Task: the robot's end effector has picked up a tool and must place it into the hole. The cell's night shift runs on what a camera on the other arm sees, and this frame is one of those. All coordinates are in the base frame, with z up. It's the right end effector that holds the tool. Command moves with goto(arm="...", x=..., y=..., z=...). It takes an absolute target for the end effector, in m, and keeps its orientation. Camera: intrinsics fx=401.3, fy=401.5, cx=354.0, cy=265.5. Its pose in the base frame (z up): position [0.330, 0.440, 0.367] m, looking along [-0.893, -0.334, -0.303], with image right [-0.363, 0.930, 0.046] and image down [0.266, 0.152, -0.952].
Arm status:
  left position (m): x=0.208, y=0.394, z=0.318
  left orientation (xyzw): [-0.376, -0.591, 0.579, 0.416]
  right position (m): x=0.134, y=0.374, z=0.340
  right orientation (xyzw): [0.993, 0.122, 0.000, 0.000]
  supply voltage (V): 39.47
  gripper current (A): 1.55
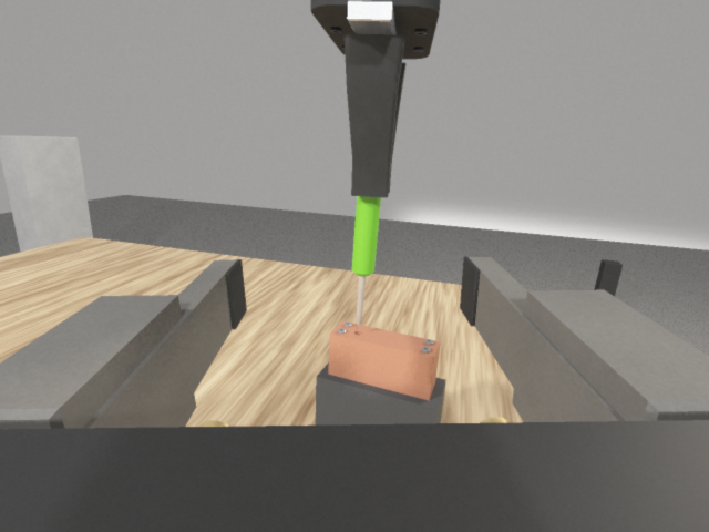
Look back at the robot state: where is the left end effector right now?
x=0.208, y=0.394, z=0.318
